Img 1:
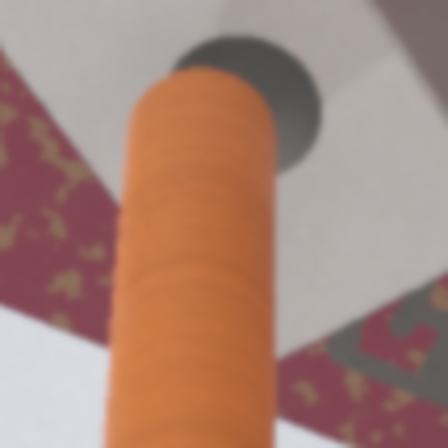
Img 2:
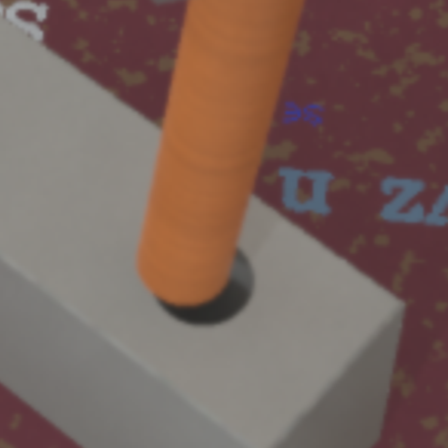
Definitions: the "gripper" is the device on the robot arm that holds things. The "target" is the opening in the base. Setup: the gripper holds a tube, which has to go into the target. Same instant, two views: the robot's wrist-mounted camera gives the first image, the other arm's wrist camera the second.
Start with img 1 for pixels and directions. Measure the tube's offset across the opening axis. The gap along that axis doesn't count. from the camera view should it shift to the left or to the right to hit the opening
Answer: to the right
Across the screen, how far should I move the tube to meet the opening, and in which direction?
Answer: 1.8 mm to the right
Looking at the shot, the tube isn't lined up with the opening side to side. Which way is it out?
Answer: Left
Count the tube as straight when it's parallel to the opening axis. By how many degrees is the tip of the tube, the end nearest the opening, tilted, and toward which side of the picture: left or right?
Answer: 7° to the left
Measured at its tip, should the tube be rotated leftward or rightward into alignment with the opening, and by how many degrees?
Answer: Rightward, 7°
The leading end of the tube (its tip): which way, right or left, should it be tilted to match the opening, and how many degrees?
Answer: Right, 7°
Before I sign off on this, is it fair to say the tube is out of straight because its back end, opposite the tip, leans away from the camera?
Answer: No
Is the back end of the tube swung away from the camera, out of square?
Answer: No
